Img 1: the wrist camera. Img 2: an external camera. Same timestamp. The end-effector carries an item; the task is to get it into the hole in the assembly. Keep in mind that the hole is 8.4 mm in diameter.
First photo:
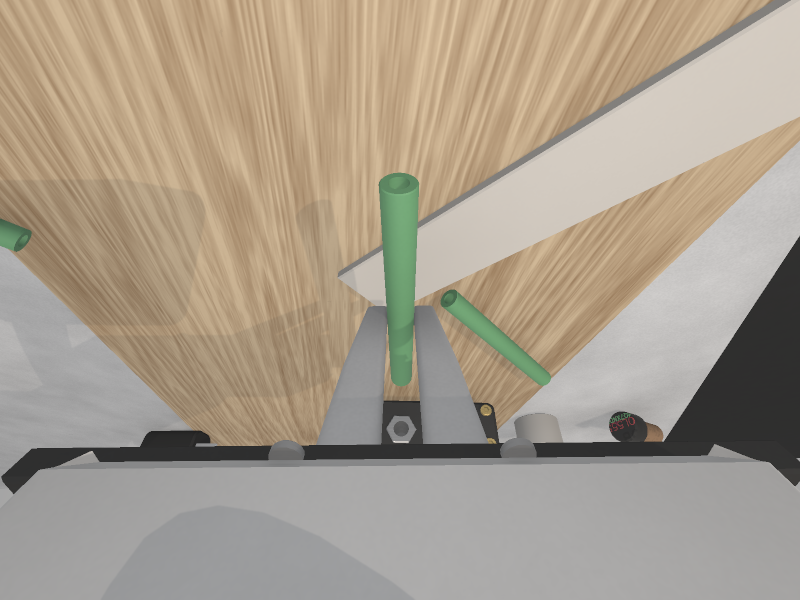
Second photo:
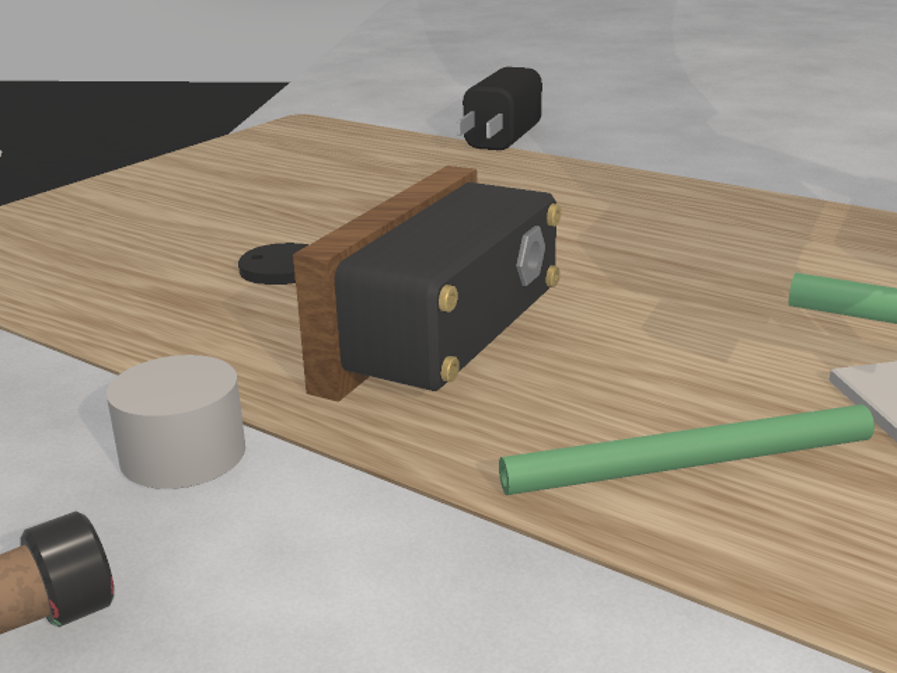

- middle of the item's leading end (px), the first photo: x=401, y=376
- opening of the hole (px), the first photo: x=401, y=428
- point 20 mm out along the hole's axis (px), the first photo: x=400, y=415
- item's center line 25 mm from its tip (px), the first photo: x=400, y=342
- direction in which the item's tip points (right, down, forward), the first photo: [0.01, 0.64, 0.77]
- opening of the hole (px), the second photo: x=534, y=256
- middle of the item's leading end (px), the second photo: x=792, y=289
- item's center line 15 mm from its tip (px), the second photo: x=858, y=299
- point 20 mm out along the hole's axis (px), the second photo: x=604, y=267
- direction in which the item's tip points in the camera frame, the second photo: [-0.88, -0.18, 0.43]
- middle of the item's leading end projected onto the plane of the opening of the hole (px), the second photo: x=533, y=247
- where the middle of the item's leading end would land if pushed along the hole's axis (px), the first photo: x=402, y=433
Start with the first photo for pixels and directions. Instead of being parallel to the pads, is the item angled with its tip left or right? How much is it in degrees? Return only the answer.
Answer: 0.0°
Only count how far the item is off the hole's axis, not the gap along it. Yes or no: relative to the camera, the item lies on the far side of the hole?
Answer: No
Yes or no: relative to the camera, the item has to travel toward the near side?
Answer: No
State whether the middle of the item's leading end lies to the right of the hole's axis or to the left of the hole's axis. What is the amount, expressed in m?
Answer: 0.0004 m right
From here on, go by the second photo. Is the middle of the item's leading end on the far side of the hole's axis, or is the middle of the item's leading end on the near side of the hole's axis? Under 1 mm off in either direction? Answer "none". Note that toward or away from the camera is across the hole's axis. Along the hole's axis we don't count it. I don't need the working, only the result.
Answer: near side
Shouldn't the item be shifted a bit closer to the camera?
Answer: No
